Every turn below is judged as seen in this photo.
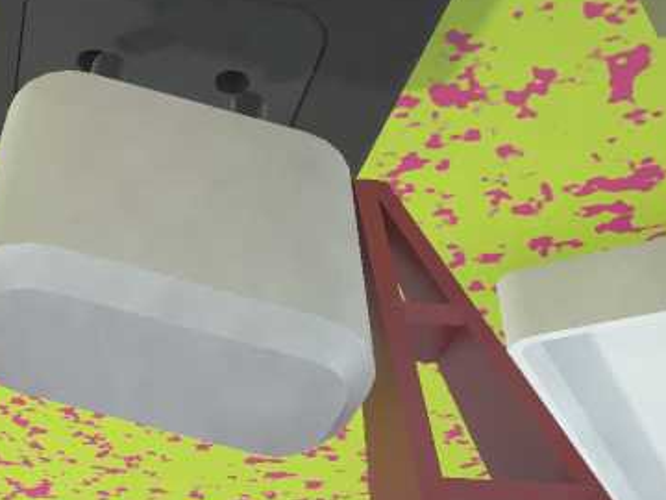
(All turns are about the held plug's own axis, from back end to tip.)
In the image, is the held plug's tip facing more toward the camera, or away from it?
away
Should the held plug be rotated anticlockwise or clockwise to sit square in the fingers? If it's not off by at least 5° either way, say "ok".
anticlockwise
